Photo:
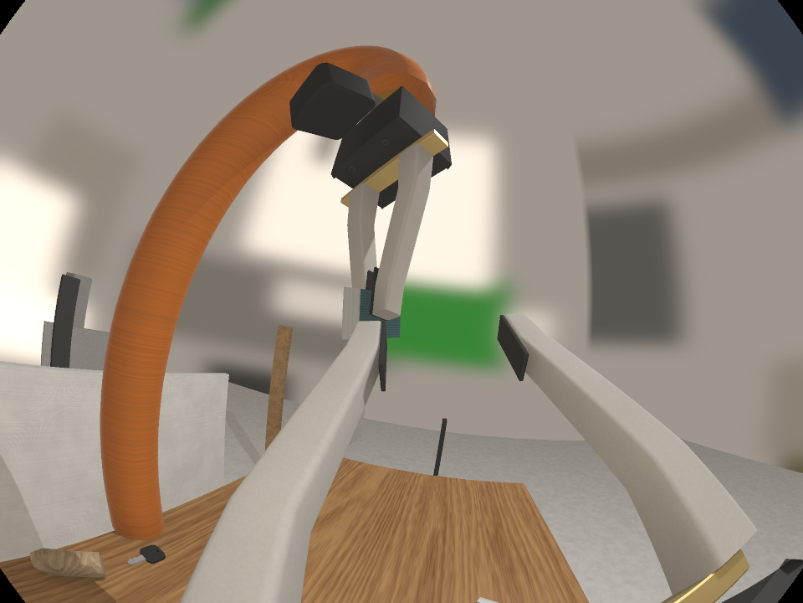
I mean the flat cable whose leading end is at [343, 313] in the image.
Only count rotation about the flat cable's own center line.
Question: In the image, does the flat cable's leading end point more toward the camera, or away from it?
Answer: Toward
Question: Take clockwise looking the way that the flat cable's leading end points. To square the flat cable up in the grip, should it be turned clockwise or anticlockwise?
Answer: Clockwise
